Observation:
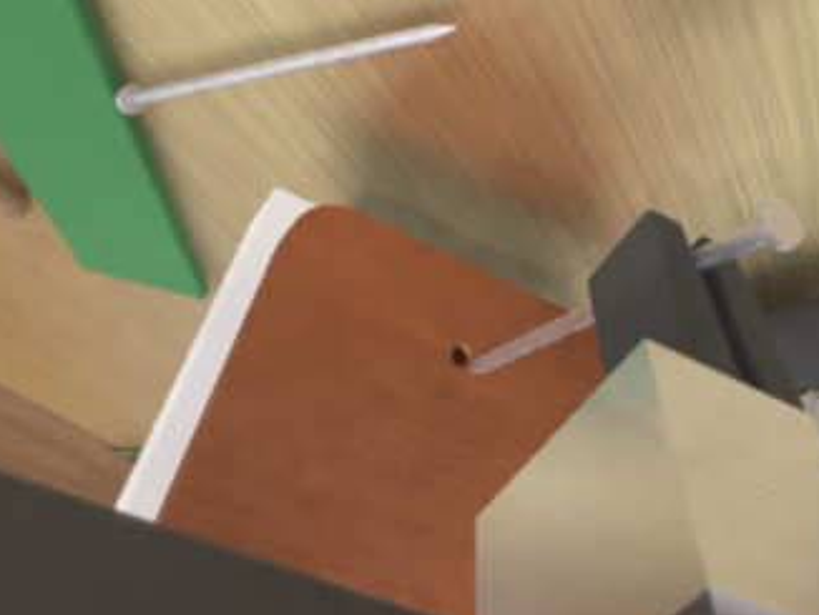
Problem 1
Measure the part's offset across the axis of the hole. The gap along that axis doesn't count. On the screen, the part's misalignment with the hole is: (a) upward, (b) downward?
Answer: (b) downward
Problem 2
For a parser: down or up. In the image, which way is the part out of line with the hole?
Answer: down
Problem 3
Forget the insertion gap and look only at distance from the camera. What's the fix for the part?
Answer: Move it away from the camera.
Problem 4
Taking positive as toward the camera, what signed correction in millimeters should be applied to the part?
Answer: -1 mm
